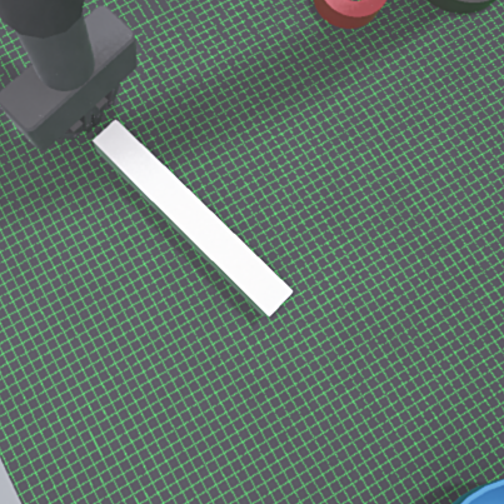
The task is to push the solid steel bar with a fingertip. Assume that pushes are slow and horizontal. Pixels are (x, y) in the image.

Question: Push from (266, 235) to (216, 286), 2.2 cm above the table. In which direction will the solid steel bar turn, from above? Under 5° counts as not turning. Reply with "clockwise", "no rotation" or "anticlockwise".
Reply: clockwise
